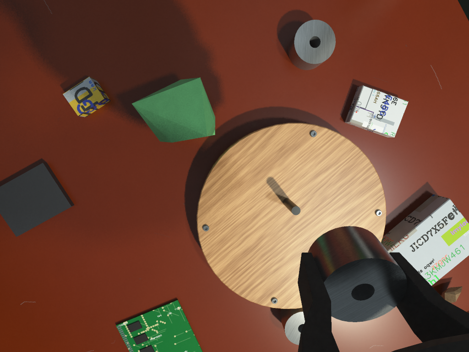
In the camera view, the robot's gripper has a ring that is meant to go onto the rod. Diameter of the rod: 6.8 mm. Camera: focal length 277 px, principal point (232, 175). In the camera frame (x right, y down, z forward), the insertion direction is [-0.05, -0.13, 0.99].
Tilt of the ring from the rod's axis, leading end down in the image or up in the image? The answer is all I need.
Up

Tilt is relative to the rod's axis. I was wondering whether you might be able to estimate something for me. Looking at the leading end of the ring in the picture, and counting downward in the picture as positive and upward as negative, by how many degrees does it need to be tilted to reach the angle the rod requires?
+16.8°

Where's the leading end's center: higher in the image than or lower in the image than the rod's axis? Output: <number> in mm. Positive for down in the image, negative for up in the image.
0

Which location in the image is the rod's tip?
(296, 210)

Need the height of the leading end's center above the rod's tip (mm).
81

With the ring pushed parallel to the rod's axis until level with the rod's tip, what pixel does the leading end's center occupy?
(295, 210)

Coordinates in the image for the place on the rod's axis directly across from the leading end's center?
(344, 256)

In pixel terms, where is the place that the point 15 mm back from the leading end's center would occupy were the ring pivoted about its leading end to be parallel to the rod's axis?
(359, 272)
